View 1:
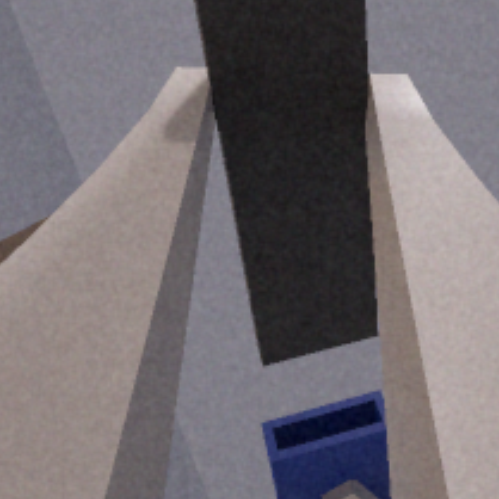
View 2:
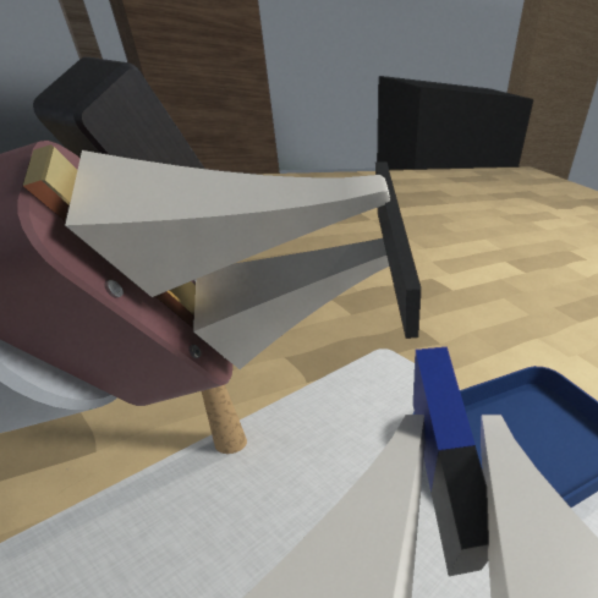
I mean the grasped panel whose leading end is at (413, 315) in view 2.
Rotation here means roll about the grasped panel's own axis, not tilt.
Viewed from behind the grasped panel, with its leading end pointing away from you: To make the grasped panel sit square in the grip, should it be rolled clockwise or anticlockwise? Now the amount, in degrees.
Clockwise, 16°
